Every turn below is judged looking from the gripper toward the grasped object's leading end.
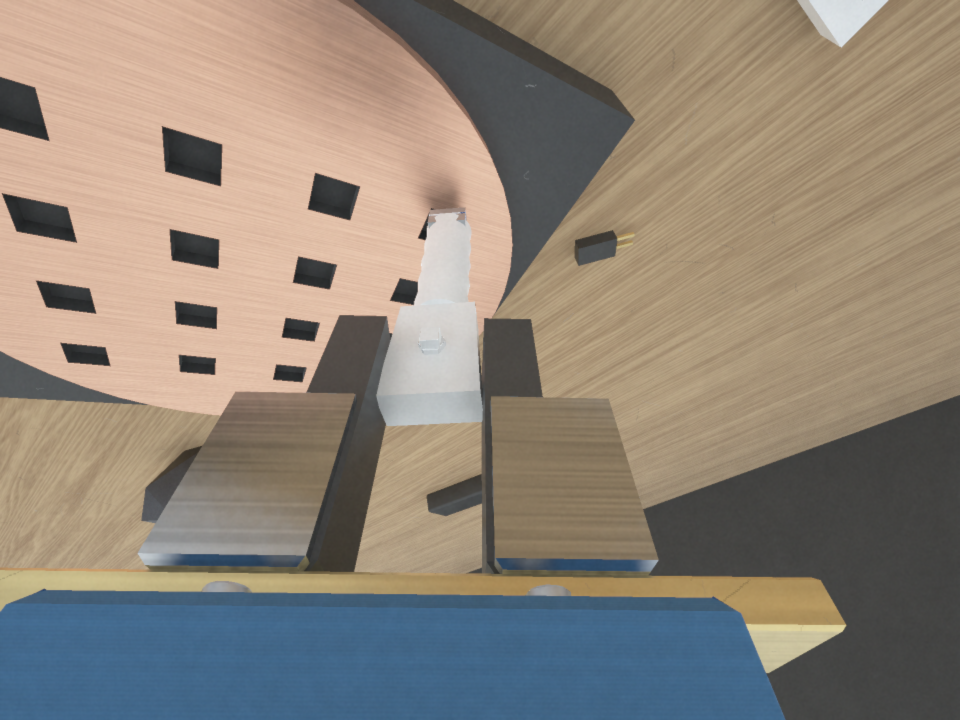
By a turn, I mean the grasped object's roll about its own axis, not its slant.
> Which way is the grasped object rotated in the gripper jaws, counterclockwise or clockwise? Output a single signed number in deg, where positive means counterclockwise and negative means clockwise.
6
